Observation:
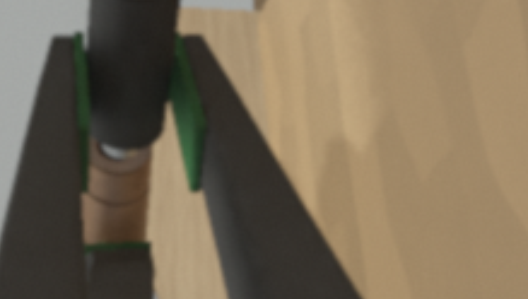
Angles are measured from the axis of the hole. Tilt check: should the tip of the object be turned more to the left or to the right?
right
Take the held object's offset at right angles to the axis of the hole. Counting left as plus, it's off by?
-0.7 mm
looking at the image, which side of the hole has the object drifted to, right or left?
right
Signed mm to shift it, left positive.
0.7 mm
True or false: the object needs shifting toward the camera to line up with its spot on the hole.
False
